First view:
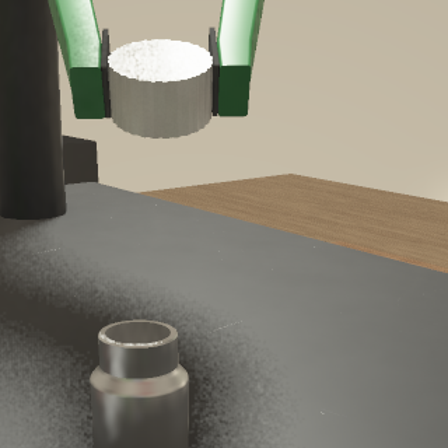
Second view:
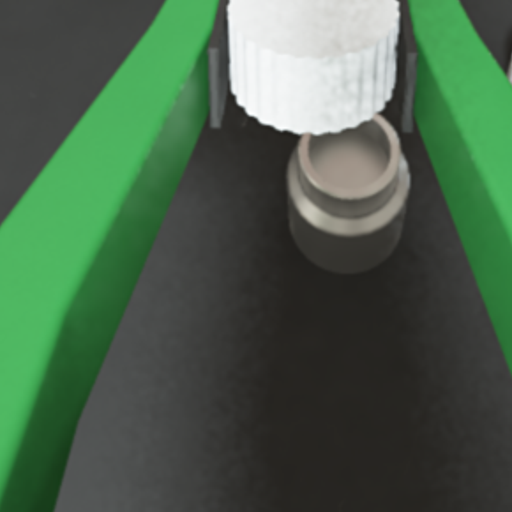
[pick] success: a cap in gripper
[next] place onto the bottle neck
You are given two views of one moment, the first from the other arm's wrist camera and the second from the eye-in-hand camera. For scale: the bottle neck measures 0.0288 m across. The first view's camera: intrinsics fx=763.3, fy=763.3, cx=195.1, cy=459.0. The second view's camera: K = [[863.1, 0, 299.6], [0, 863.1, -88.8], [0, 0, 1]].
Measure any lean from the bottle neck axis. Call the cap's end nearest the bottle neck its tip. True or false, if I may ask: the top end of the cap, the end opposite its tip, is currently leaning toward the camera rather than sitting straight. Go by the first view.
True
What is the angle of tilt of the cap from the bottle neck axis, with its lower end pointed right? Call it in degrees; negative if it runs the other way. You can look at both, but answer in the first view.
1
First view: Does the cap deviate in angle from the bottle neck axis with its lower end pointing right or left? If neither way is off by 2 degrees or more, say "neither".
neither
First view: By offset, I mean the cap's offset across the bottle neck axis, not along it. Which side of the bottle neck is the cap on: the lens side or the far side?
the far side
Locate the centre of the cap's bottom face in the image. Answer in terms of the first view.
(161, 115)
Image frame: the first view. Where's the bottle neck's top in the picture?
(137, 332)
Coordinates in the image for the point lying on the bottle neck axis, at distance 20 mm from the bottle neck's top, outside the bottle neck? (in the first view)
(136, 277)
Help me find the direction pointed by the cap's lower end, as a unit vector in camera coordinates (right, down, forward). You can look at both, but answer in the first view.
[-0.01, 0.66, 0.75]
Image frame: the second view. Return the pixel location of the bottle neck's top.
(349, 148)
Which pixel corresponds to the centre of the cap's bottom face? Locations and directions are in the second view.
(312, 76)
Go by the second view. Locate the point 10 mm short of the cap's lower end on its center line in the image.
(312, 37)
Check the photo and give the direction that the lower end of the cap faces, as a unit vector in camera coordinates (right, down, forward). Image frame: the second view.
[0.00, 0.88, 0.48]
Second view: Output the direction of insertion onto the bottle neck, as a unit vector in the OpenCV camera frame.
[0.02, 0.67, 0.74]
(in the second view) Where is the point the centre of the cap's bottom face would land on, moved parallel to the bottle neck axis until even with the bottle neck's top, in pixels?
(314, 213)
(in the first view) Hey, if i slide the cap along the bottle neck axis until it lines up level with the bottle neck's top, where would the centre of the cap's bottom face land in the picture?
(164, 315)
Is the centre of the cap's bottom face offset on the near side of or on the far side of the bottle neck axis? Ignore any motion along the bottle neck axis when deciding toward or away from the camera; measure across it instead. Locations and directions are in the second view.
Near side
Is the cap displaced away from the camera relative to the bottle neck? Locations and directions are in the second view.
No
